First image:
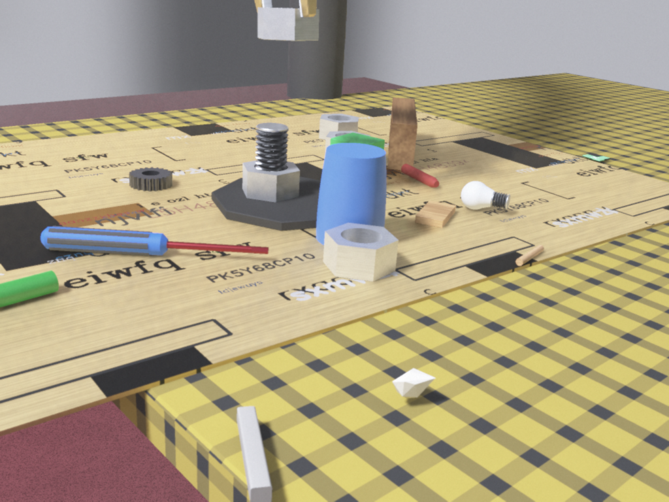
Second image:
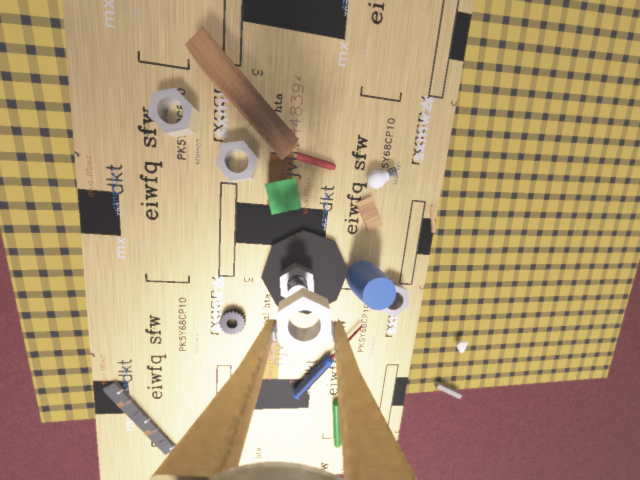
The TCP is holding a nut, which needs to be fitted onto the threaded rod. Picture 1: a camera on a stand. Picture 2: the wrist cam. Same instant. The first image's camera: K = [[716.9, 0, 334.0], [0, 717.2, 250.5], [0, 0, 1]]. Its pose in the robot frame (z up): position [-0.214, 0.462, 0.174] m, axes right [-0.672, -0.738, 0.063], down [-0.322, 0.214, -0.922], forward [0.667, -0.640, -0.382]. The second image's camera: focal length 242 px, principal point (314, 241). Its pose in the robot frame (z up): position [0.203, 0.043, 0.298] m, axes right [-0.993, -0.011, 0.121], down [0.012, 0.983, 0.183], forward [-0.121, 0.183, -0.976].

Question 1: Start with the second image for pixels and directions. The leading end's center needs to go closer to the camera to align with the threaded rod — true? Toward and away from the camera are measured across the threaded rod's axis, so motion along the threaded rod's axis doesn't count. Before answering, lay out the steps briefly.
The second image: leading end at (304, 313), threaded rod at (298, 295)
The first image: leading end at (287, 39), threaded rod at (272, 126)
Let g be the gap along the axis, d the offset away from the second image's camera, and s the offset to the right in the second image
s ≈ 2.6 mm
In the second image it looks 14.5 mm out along the axis: 0.4 g + 0.92 d - 0.01 s = 14.5
In the first image it looks 59.9 mm out along the axis: 0.97 g - 0.16 d - 0.15 s = 59.9
Solving: g = 60.4 mm, d = -10.5 mm
So: No
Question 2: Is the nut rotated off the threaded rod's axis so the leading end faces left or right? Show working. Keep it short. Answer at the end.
Leading end at (304, 313)
20 mm back along its center line: (304, 325)
If it were straight, that would be at (306, 326)
The difference has a component of 1.9 px left
At about 1.39 px/mm, that's 1.9 / 1.39 = 1.4 mm
Its tail end leans asin(1.4 / 20) = 4° that way, so its leading end points right
So: Right
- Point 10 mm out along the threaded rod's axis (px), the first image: (272, 112)
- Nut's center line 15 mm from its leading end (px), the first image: (288, 16)
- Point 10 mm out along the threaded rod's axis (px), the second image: (299, 299)
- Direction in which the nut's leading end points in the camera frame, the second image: [-0.05, -0.17, 0.98]
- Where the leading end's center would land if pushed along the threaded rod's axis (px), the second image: (299, 286)
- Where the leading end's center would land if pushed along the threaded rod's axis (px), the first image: (284, 124)
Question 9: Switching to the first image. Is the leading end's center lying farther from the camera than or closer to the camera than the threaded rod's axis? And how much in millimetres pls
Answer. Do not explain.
5.6 mm farther
